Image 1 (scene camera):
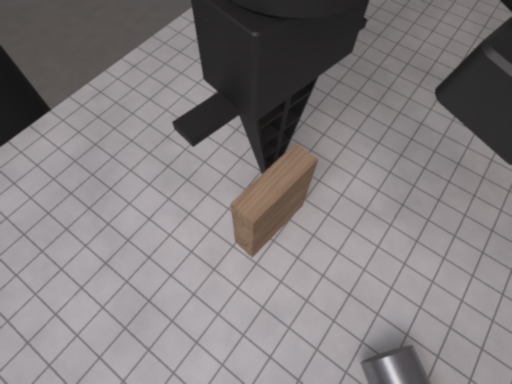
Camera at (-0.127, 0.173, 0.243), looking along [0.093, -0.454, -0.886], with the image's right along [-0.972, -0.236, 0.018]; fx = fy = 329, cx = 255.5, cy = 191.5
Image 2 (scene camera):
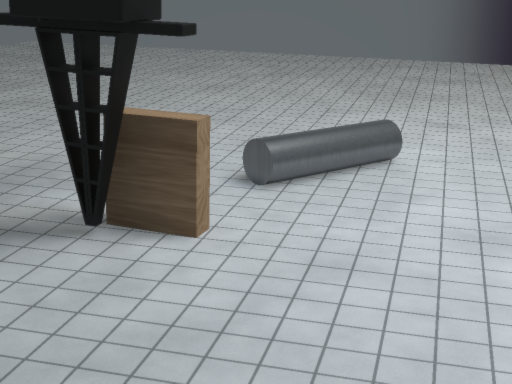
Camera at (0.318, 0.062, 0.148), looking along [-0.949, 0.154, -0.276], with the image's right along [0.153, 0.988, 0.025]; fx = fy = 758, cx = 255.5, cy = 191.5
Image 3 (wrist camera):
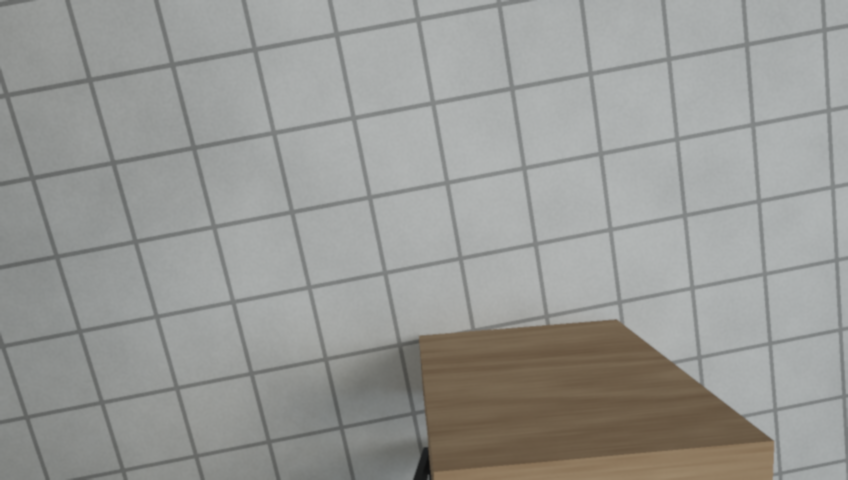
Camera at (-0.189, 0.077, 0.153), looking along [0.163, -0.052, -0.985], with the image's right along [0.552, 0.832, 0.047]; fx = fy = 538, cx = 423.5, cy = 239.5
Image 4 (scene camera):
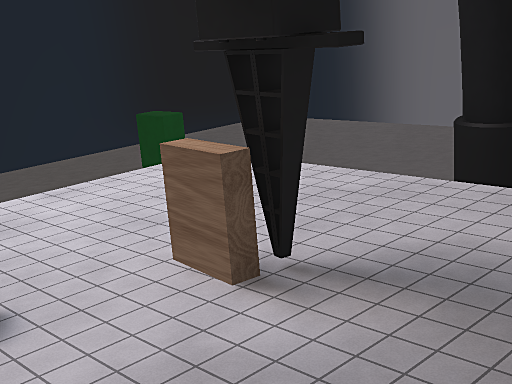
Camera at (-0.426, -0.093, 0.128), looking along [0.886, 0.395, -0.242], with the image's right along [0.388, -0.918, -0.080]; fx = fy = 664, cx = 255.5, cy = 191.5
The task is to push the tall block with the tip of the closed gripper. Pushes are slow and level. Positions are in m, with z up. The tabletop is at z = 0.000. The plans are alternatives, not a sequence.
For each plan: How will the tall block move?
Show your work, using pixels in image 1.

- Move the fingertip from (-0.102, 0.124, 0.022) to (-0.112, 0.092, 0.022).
Center of mass: (272, 204)
Path: (230, 273) to (257, 233)
The line of the push goes through the center of mass.
That leaves almost no lever to turn it.
Answer: It slides along with almost no turn.

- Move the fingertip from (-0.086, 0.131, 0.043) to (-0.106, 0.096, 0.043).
Center of mass: (272, 204)
Path: (200, 270) to (247, 225)
The line of the push goes through the center of mass.
That leaves almost no lever to turn it.
Answer: It slides along with almost no turn.

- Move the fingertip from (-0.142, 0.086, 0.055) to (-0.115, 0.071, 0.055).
Center of mass: (272, 204)
Path: (307, 215) to (270, 185)
The push is 0.055 m up, and the edge of the base is 0.009 m past the center of mass.
Tipping takes table friction over about 0.2, and most tables have more.
Answer: It starts to tip over.
